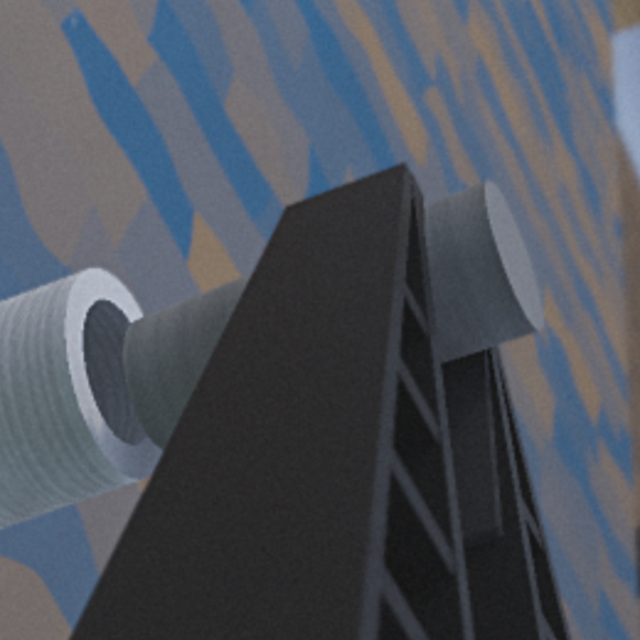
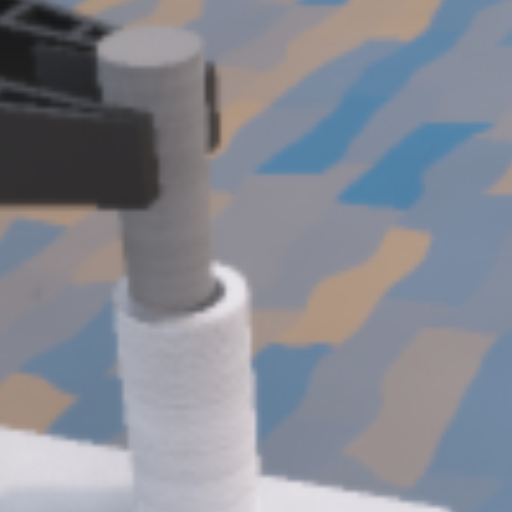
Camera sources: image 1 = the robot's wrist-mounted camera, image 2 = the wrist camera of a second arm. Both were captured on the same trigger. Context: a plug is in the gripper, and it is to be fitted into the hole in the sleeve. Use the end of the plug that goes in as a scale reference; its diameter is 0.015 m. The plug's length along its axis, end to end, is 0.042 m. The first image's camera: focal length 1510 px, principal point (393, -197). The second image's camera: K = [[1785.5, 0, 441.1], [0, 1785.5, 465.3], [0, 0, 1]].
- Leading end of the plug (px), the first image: (154, 383)
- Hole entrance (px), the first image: (119, 370)
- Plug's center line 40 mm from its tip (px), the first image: (498, 259)
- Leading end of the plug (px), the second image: (171, 289)
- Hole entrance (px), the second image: (180, 292)
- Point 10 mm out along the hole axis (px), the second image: (175, 238)
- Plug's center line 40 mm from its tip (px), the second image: (151, 56)
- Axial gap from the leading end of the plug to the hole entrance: 2.4 mm
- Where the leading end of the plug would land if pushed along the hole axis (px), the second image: (172, 302)
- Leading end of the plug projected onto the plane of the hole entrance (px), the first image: (134, 391)
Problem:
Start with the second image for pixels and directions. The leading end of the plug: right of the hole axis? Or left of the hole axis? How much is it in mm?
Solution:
Left, 1.4 mm
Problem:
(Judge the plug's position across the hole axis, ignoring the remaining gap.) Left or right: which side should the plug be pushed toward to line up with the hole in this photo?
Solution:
right
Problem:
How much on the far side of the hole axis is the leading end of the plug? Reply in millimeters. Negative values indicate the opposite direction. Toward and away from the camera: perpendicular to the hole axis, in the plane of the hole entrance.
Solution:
-3.2
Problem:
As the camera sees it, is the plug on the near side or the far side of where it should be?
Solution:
the near side
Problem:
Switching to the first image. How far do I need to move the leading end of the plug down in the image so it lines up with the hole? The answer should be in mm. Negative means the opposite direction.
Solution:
-2.5
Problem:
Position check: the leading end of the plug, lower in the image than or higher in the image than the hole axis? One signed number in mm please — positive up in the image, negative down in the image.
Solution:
-2.5
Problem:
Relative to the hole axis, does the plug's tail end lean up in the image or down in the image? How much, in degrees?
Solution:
0°
